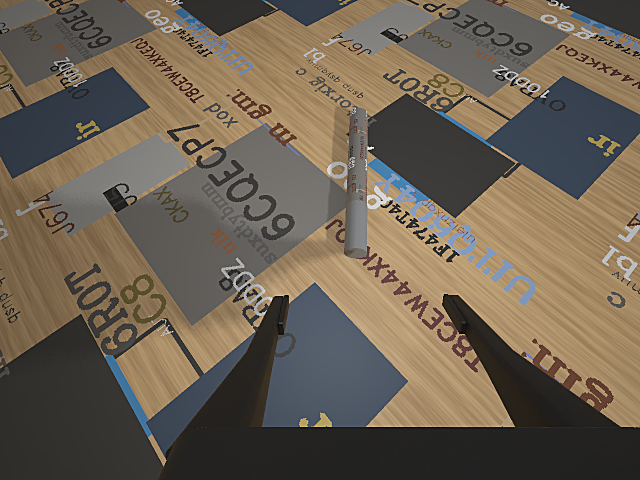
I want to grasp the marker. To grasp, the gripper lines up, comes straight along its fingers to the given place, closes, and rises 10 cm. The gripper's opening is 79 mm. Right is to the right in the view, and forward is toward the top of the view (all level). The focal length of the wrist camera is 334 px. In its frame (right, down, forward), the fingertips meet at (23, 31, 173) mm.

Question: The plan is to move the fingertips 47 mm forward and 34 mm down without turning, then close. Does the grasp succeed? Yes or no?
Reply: No

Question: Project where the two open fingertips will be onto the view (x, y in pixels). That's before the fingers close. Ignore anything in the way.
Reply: (297, 248) and (414, 247)

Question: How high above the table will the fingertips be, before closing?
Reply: 19 mm

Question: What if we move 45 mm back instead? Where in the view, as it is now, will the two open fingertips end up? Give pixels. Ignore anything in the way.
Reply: (284, 396) and (459, 396)

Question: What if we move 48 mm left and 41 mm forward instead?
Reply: (209, 232) and (345, 230)

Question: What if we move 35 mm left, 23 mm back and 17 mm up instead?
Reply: (203, 339) and (383, 338)
